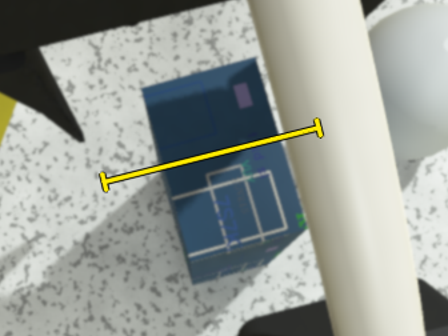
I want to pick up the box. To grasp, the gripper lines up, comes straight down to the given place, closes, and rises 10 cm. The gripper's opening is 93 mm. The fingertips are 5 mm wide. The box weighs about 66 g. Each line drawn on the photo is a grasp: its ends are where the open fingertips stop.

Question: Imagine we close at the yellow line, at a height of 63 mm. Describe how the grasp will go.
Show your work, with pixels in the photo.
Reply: Open fingertips: (104, 182) and (318, 127)
Way in: clear.
The fingers overlap it by 31 mm from their tips.
Width at the pads: 42 mm
Once gripped, the pads press on it head-on.
Weight: about 66 g
Center of mass: (217, 193), 13 mm horizontally from the middle of where it's gripped
The pads can hold that.
Answer: It's held firmly, and lifts cleanly.
